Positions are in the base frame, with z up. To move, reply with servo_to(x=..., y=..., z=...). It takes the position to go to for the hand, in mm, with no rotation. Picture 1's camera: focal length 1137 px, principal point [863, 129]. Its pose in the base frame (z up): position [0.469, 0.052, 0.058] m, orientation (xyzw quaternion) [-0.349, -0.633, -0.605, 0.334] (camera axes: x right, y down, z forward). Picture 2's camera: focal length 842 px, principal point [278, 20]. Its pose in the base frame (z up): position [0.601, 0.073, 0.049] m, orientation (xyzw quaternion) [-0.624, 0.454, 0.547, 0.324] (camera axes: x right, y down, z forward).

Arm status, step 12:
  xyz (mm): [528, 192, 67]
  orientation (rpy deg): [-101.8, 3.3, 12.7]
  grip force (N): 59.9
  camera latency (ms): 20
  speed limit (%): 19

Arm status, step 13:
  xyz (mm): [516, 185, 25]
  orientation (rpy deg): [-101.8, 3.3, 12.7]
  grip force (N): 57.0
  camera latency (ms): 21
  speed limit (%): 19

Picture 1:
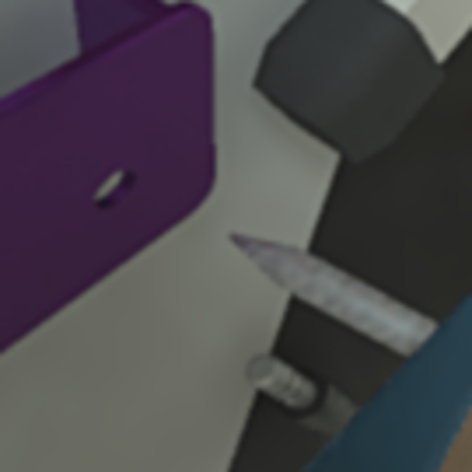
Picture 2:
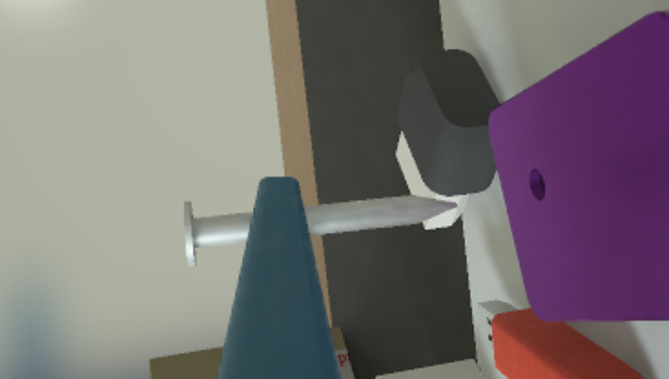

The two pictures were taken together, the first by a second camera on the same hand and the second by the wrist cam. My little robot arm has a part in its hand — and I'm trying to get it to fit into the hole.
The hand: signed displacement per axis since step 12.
[-12, -7, -42]
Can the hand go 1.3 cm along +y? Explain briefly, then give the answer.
Now at [516, 185, 25]
Move by [0, 13, 0]
x: 516 + 0 = 516
y: 185 + 13 = 198
z: 25 + 0 = 25
Final answer: servo_to(x=516, y=198, z=25)
